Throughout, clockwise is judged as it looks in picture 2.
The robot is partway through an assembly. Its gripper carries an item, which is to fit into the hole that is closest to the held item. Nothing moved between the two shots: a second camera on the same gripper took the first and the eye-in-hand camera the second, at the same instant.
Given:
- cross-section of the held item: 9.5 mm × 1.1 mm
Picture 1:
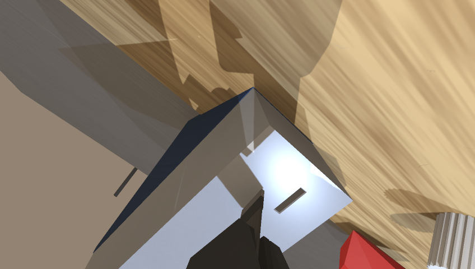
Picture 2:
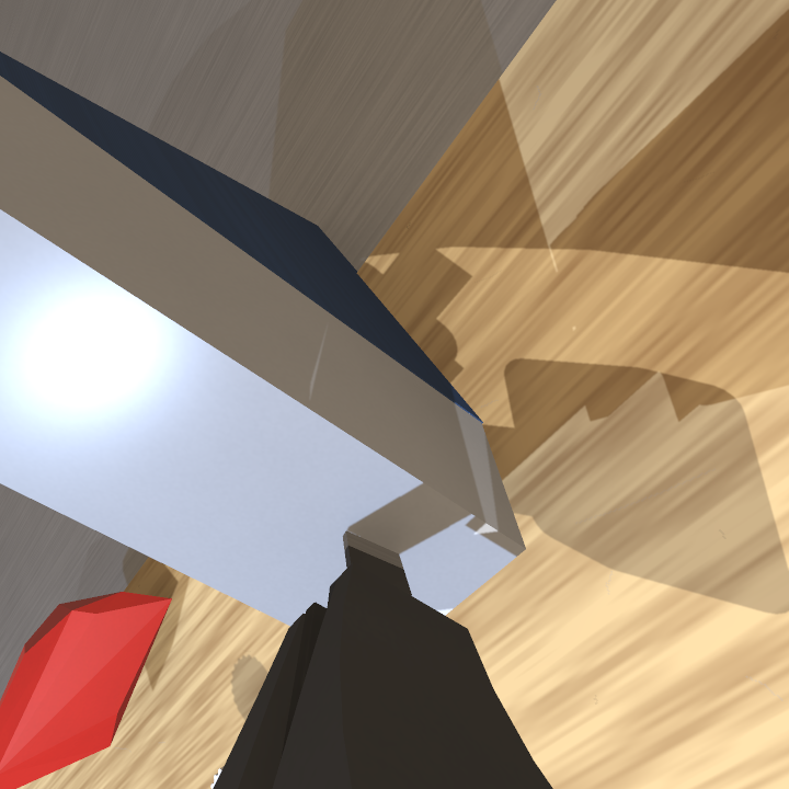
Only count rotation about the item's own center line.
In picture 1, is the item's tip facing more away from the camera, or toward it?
away
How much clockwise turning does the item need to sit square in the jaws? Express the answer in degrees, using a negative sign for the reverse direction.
7
